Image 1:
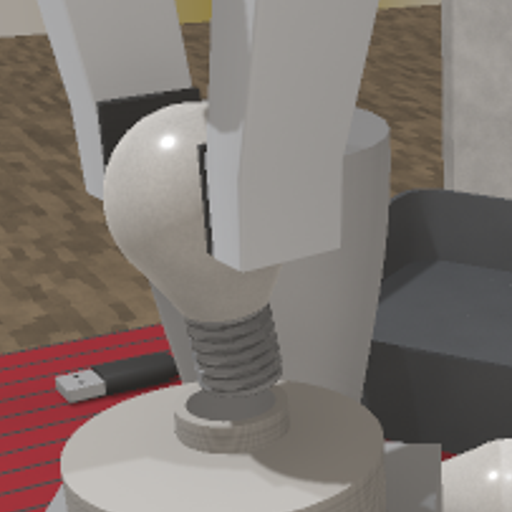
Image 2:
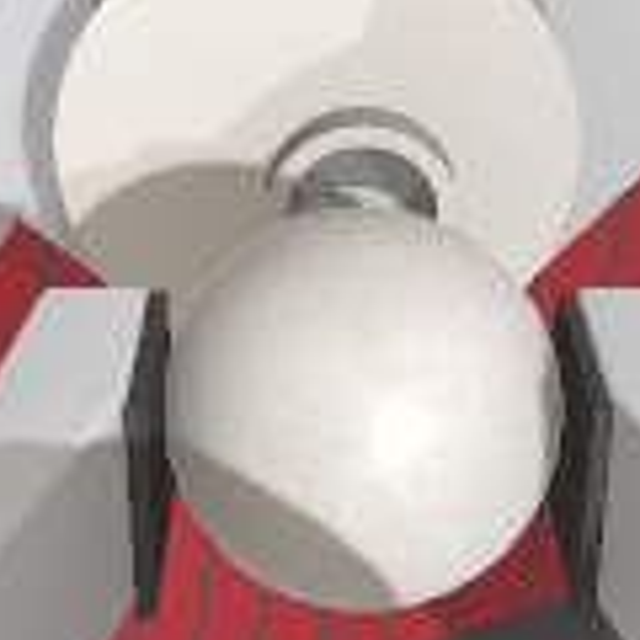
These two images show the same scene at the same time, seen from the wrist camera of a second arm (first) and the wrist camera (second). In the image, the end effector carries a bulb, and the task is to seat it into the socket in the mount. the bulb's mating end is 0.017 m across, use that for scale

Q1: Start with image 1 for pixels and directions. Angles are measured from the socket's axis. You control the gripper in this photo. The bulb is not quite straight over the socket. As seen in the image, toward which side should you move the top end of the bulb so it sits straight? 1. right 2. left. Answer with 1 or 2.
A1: 1
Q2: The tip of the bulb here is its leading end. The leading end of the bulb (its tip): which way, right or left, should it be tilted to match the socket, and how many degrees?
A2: Left, 6°
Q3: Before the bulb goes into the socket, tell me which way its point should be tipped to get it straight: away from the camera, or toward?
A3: Toward
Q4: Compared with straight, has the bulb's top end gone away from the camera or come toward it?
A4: Toward
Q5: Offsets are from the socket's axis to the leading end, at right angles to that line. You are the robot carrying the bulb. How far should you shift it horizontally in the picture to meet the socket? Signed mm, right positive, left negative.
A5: -2.5 mm
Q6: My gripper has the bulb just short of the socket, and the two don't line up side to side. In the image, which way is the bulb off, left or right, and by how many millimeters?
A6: Right, 2.5 mm
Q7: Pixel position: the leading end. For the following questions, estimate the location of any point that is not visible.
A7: [241, 378]
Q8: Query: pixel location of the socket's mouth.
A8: [231, 401]
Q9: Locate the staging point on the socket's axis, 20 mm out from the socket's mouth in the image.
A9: [222, 308]
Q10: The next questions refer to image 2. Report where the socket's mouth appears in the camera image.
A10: [362, 215]
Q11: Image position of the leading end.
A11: [352, 251]
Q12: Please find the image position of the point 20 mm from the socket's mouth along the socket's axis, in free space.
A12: [367, 302]
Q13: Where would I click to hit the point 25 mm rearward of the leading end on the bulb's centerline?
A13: [358, 344]
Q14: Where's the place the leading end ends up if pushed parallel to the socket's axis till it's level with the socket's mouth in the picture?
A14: [351, 232]
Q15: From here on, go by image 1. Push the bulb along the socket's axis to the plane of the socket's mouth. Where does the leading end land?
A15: [243, 400]
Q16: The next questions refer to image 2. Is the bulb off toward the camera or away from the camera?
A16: away from the camera
